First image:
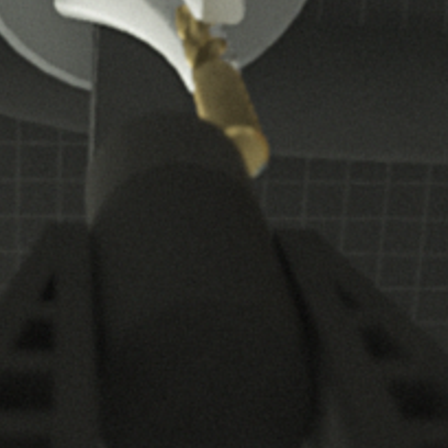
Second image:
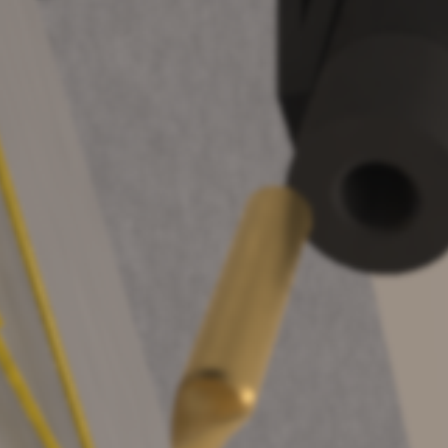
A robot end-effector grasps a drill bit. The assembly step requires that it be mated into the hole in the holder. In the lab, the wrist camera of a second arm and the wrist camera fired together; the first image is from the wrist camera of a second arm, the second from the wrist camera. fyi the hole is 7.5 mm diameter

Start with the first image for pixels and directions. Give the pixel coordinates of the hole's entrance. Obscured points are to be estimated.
(168, 189)
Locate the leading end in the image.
(240, 155)
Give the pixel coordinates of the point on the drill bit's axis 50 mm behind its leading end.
(202, 40)
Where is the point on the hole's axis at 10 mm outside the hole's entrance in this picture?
(162, 158)
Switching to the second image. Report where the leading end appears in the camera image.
(279, 211)
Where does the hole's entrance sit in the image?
(377, 198)
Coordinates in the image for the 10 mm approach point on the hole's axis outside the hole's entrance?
(362, 256)
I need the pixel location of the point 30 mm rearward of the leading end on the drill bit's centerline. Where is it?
(210, 413)
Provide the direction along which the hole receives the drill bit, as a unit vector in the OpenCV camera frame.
[0.07, -0.63, 0.78]
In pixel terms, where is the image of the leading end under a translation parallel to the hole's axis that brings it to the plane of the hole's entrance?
(287, 186)
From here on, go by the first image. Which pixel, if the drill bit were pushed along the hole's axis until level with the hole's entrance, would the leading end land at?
(245, 168)
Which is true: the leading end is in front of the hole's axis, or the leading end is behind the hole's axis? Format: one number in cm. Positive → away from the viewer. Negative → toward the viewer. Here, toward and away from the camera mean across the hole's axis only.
-0.02
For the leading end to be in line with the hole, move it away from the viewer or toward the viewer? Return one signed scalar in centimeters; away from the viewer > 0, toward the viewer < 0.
0.02
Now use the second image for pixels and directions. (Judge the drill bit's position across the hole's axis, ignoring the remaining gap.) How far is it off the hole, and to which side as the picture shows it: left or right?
8.3 mm to the left
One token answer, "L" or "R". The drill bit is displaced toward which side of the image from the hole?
L
